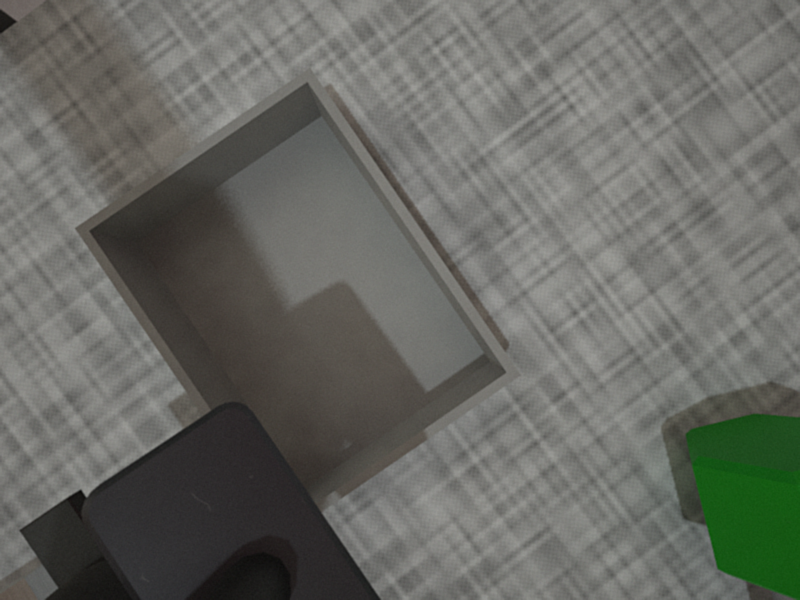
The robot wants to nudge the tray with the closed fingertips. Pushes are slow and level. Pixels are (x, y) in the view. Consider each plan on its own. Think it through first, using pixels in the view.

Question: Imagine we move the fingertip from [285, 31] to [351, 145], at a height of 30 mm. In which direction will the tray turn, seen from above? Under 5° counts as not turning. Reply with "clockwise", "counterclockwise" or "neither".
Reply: Center of mass: [309, 301]
Looking along the push, its line passes 49 mm left of the center of mass.
Pushing on the left turns it clockwise.
Answer: clockwise

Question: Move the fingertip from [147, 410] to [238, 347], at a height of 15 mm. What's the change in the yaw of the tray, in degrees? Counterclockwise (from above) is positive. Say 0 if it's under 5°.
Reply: Center of mass: [309, 301]
Looking along the push, its line passes 1 mm left of the center of mass.
That leaves almost no lever to turn it.
Answer: 0

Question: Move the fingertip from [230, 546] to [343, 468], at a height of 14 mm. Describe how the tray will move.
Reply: Center of mass: [309, 301]
Looking along the push, its line passes 69 mm right of the center of mass.
Pushing on the right turns it counterclockwise.
Answer: It slides, and turns counterclockwise by about 15° (seen from above).

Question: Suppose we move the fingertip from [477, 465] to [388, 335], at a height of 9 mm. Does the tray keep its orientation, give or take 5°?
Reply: Center of mass: [309, 301]
Looking along the push, its line passes 20 mm right of the center of mass.
Pushing on the right turns it counterclockwise.
Answer: No.

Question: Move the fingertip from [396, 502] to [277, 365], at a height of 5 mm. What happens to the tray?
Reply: Center of mass: [309, 301]
Looking along the push, its line passes 31 mm left of the center of mass.
Pushing on the left turns it clockwise.
Answer: It slides, and turns clockwise by about 20° (seen from above).

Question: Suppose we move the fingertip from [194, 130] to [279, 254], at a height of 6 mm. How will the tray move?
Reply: Center of mass: [309, 301]
The line of the push goes through the center of mass.
That leaves almost no lever to turn it.
Answer: It slides along with almost no turn.
